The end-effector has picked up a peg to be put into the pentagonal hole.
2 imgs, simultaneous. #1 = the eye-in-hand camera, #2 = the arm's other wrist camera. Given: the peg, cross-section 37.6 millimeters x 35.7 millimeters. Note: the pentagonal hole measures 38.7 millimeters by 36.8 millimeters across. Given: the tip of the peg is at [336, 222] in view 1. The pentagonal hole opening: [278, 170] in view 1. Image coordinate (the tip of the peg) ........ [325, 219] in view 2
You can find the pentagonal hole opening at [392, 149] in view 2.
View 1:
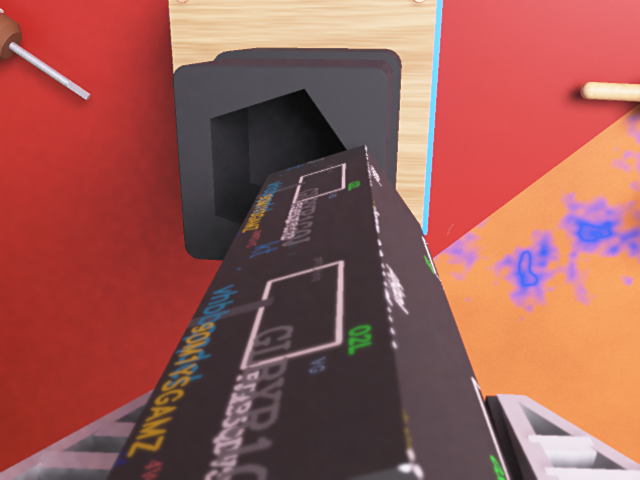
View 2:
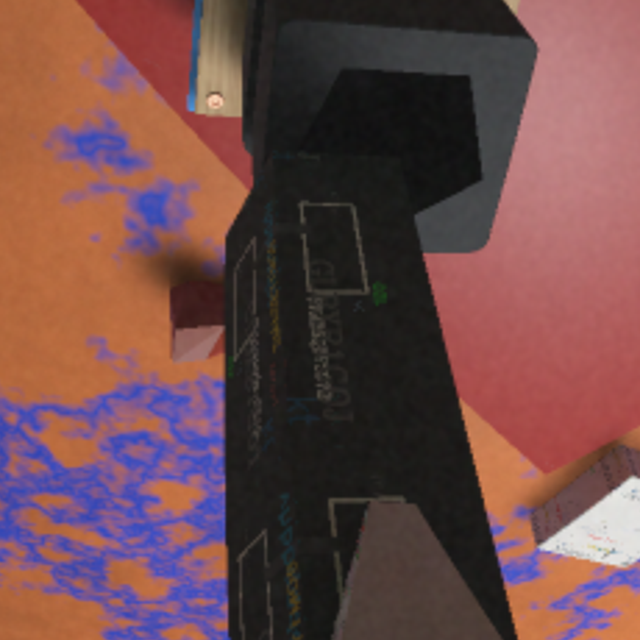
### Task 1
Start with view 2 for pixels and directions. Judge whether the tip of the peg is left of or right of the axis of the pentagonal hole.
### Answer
Left

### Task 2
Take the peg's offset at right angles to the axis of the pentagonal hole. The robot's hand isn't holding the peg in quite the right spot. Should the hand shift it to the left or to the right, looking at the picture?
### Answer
It should shift it to the right.

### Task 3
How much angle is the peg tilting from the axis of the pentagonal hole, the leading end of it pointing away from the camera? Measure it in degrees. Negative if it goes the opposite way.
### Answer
-5

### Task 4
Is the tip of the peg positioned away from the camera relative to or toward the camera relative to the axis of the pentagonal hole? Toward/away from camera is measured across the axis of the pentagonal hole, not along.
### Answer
Away

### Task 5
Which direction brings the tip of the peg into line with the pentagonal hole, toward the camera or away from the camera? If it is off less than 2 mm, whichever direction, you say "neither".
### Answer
Toward

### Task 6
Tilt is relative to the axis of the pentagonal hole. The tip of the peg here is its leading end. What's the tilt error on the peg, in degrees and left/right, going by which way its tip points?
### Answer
2° right

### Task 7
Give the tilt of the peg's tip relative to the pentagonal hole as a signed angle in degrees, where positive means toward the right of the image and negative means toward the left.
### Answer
+2°
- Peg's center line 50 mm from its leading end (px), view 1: [331, 318]
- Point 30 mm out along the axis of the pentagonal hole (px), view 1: [247, 204]
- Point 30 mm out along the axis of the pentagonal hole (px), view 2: [424, 248]
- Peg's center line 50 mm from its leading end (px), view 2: [353, 439]
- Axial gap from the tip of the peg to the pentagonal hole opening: 0.32 cm
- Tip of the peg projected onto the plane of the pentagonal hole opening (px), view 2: [323, 209]
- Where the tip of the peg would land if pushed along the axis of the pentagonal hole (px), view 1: [338, 218]
